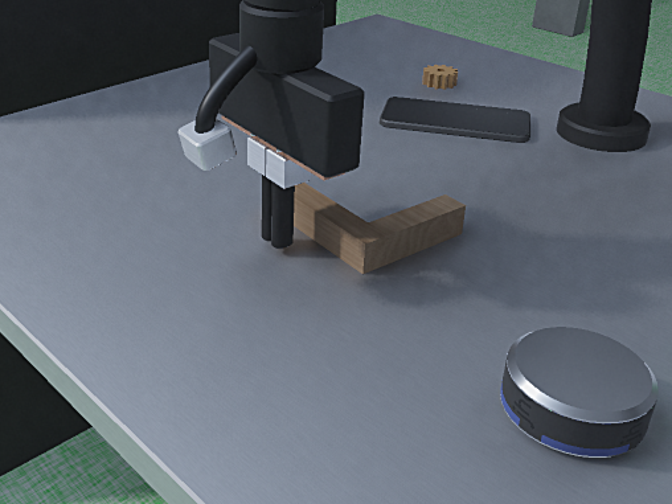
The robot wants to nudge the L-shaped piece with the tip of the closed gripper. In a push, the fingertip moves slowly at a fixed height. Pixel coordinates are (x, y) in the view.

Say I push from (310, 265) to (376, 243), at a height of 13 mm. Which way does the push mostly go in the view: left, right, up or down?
right

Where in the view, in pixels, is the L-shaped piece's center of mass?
(356, 222)

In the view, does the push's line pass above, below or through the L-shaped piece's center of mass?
Below it

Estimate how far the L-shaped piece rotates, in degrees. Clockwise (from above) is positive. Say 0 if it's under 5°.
-18
